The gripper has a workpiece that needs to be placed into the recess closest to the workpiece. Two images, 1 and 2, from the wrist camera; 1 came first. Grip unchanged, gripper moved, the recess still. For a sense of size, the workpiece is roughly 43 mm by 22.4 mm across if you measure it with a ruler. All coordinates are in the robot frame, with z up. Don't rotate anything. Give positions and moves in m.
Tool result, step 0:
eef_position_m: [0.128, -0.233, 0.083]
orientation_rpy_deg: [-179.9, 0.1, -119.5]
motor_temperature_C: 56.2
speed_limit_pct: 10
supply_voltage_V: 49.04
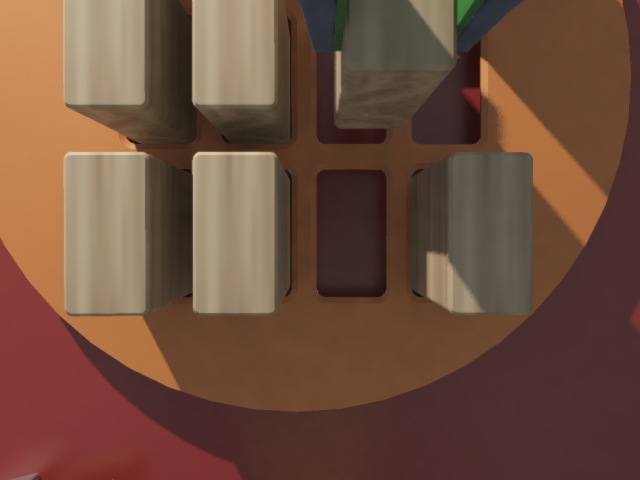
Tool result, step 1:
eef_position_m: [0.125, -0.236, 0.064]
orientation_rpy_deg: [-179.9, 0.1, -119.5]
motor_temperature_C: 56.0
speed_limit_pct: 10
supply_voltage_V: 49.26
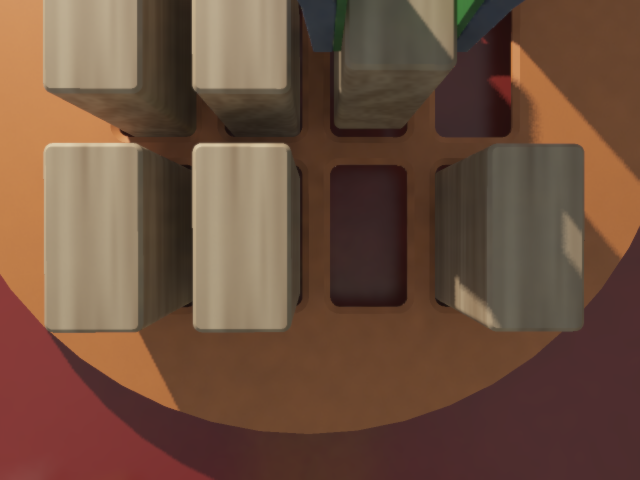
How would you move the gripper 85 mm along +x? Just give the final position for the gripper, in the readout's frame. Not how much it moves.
[0.210, -0.236, 0.064]
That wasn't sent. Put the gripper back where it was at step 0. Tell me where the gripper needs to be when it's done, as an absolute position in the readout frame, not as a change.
[0.128, -0.233, 0.083]
